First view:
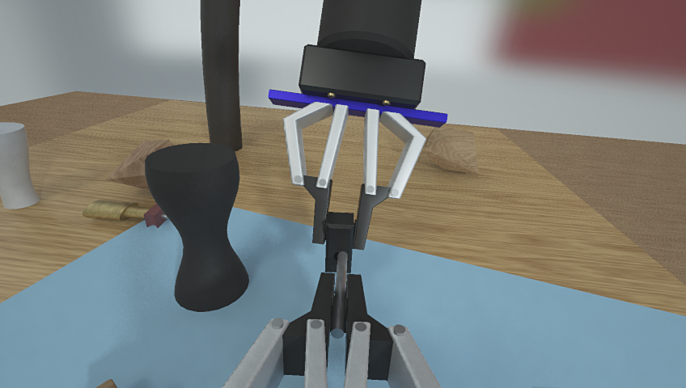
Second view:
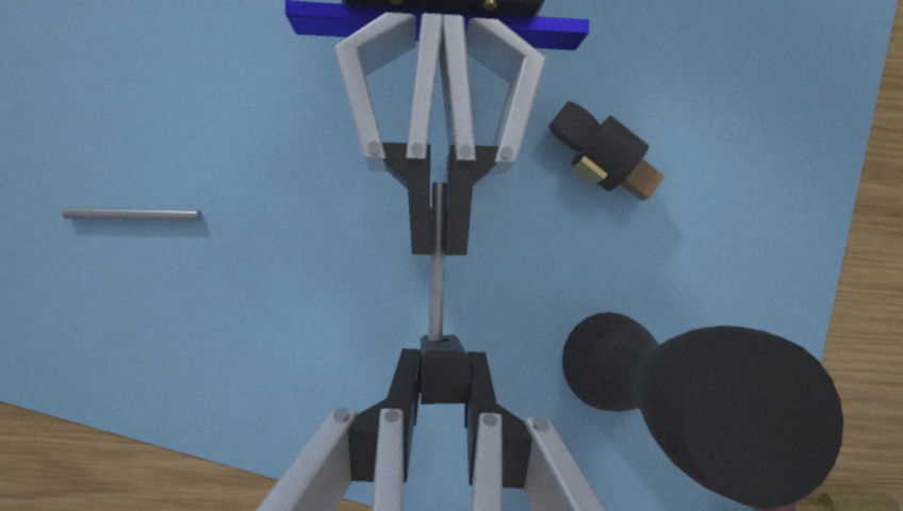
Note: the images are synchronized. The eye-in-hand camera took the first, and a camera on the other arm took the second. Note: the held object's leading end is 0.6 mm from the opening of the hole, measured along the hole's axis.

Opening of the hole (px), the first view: (338, 256)
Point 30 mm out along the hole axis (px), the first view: (336, 288)
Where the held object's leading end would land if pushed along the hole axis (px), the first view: (342, 254)
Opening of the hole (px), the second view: (441, 340)
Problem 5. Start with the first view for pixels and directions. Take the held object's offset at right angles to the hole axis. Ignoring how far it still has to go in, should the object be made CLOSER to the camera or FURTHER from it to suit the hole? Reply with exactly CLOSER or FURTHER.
FURTHER
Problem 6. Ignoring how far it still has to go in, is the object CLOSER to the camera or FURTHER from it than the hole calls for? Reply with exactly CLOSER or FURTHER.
CLOSER
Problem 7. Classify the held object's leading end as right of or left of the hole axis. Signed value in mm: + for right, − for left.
2
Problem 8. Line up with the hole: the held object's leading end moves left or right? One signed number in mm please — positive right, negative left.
-2
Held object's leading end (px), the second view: (435, 339)
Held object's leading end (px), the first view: (342, 255)
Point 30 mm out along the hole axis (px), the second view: (442, 263)
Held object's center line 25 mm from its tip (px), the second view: (437, 275)
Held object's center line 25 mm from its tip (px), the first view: (340, 281)
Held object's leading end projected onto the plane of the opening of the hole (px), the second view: (435, 340)
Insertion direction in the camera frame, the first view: [0.02, -0.39, 0.92]
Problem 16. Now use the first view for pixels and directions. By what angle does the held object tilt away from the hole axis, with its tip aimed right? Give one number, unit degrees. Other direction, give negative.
1
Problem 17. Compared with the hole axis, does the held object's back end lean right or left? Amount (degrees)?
1° left
